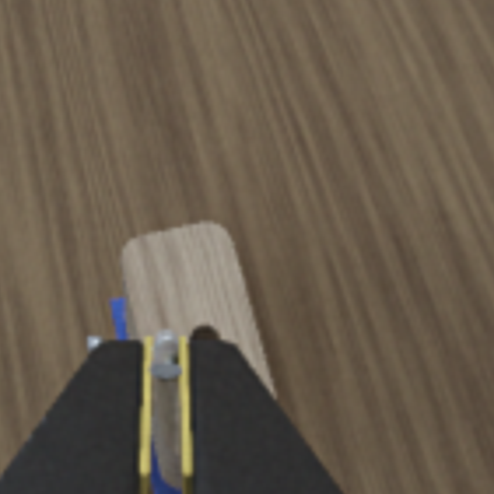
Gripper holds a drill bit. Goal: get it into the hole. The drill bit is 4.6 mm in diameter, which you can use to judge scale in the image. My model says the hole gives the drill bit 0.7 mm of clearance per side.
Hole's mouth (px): (204, 339)
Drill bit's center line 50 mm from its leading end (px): (166, 362)
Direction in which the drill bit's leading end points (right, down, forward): [0.00, 0.13, 0.99]
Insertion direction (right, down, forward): [-0.02, 0.46, 0.89]
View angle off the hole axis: 17°
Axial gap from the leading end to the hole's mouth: 0.08 cm
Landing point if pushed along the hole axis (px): (166, 342)
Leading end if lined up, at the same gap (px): (205, 338)
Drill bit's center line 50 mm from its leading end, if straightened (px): (171, 246)
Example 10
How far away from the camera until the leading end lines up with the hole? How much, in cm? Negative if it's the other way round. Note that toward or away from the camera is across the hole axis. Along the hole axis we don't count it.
0.16
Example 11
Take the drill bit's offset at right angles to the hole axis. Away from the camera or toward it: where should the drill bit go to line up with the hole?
Away from it
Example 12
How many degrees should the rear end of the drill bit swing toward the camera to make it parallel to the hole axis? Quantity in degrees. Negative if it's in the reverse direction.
-20
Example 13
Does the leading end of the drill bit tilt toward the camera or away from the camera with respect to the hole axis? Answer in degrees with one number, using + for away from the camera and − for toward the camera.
20
